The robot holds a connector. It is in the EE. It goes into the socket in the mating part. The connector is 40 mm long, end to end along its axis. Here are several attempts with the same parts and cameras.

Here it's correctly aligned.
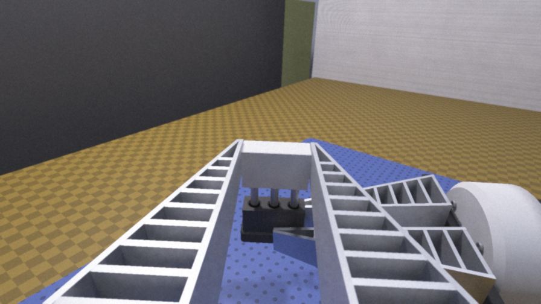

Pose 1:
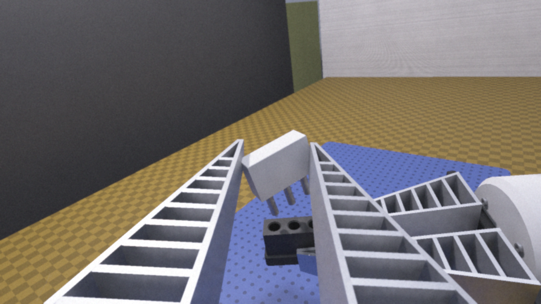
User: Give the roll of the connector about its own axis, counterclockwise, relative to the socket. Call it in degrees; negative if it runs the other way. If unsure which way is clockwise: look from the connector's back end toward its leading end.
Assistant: 31

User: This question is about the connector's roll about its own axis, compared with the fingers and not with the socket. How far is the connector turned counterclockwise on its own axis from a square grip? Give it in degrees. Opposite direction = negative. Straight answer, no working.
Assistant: 31

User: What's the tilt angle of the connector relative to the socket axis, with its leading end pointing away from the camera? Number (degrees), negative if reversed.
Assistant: -1

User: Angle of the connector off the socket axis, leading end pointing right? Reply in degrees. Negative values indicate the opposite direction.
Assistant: 10

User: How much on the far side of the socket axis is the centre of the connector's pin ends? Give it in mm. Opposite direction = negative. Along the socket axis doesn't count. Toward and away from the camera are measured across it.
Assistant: 6.9

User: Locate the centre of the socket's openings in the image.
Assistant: [294, 224]

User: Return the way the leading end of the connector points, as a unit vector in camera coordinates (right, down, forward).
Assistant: [0.31, 0.84, 0.45]

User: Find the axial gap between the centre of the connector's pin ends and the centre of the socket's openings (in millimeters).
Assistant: 11.4 mm

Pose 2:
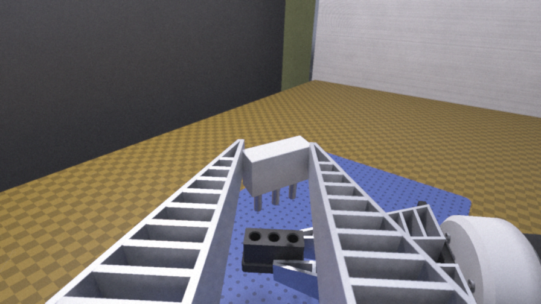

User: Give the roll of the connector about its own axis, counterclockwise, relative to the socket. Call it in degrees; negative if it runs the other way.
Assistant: 30

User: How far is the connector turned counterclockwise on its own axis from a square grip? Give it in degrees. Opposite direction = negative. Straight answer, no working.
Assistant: 30

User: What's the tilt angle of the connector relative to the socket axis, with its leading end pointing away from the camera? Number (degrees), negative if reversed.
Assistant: 1

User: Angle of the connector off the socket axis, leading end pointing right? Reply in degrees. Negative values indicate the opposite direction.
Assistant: 0

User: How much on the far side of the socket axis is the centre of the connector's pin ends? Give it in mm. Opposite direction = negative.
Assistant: 7.3

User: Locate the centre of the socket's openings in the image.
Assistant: [274, 237]

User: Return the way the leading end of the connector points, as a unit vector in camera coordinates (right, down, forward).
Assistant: [-0.02, 0.84, 0.53]

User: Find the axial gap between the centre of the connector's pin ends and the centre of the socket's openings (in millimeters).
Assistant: 22.0 mm

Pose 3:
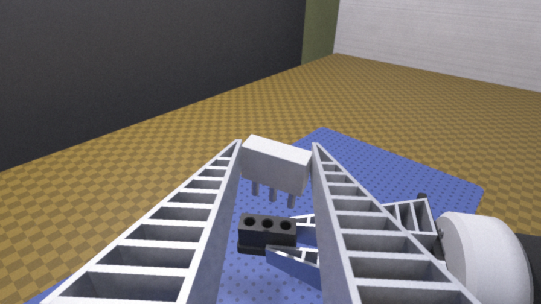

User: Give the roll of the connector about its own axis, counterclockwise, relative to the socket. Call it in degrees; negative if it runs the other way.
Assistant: -16

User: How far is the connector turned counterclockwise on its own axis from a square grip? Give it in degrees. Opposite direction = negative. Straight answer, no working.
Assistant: -21

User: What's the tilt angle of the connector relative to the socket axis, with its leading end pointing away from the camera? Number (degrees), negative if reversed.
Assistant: 0

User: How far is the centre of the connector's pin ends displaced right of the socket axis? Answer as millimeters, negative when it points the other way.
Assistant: 2.9

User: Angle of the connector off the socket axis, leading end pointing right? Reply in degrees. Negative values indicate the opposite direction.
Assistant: -2

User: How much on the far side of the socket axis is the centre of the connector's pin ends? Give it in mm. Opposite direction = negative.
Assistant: 2.3

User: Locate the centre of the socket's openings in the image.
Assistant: [267, 223]

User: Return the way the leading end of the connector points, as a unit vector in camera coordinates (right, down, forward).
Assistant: [-0.05, 0.79, 0.61]

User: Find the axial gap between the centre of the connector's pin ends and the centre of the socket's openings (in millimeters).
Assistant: 20.0 mm
